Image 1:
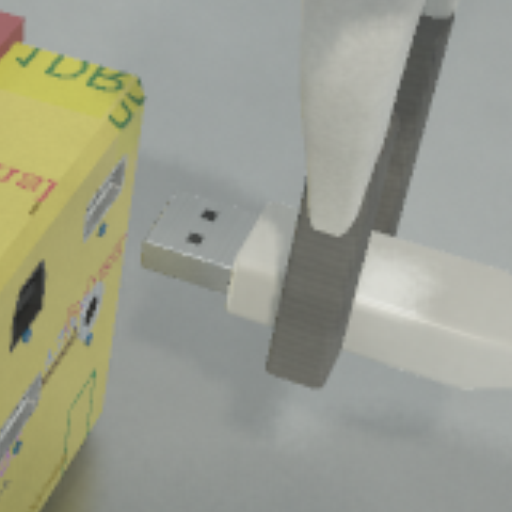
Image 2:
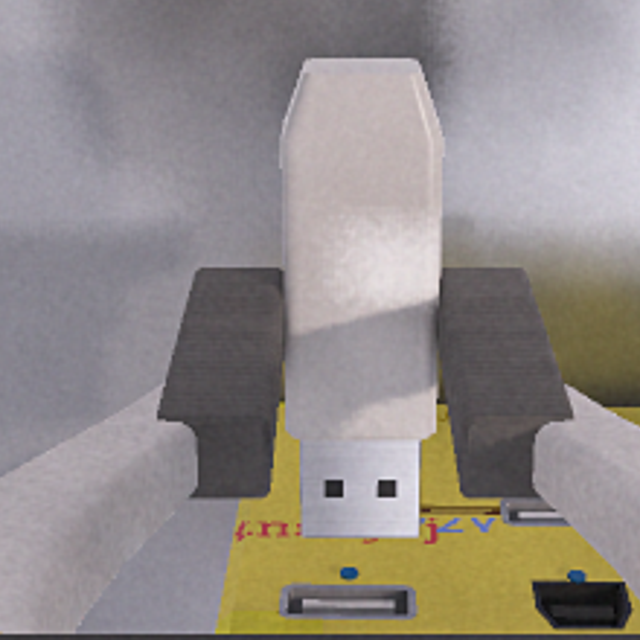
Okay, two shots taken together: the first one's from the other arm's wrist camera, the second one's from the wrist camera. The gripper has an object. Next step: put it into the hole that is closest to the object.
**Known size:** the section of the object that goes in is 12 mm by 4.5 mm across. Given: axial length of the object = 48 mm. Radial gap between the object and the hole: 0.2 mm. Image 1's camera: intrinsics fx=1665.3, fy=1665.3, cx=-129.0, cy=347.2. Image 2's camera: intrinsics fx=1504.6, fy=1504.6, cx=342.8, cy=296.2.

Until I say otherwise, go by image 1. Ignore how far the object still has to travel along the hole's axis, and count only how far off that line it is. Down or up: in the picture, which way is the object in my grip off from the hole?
down

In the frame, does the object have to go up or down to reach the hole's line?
It has to go up in the frame.

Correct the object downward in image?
No
